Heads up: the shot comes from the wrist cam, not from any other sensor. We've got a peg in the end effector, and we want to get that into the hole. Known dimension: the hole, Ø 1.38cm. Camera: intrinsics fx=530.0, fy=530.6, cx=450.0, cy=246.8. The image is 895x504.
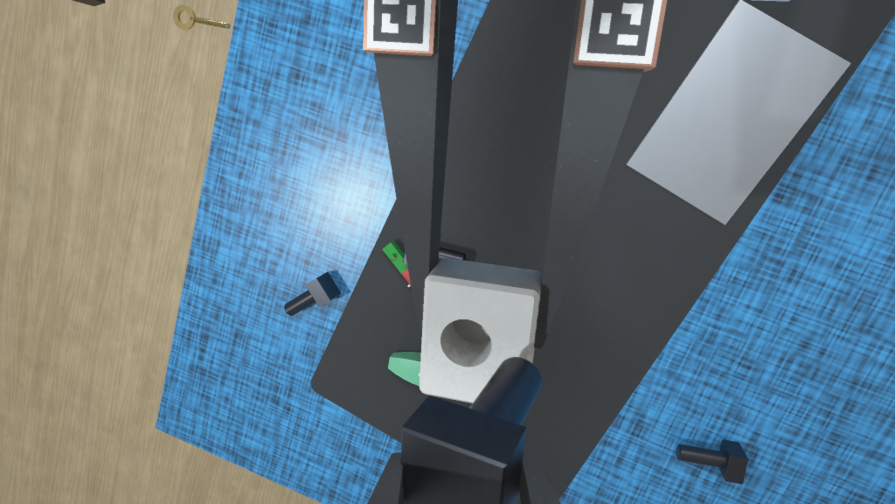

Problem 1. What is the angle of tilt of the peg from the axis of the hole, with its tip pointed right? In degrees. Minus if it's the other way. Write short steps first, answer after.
Tip at (520, 375)
30 mm back along its center line: (474, 450)
If it were straight, that would be at (504, 455)
The difference has a component of 29.8 px left
At about 5.22 px/mm, that's 29.8 / 5.22 = 5.7 mm
Its tail end leans asin(5.7 / 30) = 11° that way, so its tip points right
Final answer: 11

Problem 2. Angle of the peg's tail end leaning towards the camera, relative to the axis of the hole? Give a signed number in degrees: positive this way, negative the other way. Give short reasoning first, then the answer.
If it were straight, the peg would be seen about 31° from end-on
It's seen about 35° from end-on
Its tail end leans 35 - 31 = 4° farther from the camera, so its tip points closer to the camera
Final answer: -4
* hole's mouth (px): (465, 343)
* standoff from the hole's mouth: 7.1 mm
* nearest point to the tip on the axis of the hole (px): (460, 356)
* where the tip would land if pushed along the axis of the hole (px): (523, 361)
